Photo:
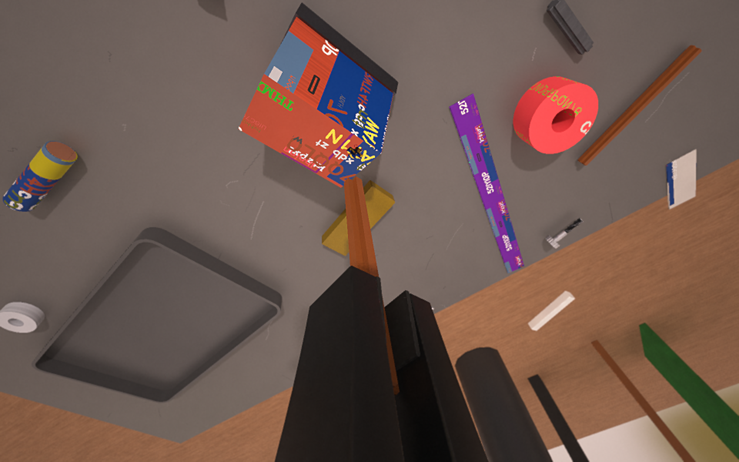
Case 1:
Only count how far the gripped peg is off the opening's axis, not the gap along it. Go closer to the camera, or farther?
Farther.

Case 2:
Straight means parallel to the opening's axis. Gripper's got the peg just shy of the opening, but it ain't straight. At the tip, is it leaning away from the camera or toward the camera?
Away

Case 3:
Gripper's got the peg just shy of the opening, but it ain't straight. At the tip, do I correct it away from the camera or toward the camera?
Toward

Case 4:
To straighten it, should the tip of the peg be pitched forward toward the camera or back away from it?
The tip should be pitched forward toward the camera.

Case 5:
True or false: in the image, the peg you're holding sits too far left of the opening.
False

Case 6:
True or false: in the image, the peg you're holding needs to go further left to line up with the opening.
True

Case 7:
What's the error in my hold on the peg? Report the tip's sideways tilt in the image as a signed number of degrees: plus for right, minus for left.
-9°

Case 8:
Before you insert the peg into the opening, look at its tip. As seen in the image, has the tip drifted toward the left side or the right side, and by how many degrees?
The left side, 9 degrees

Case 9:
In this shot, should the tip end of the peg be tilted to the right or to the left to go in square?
It should be tilted to the right.
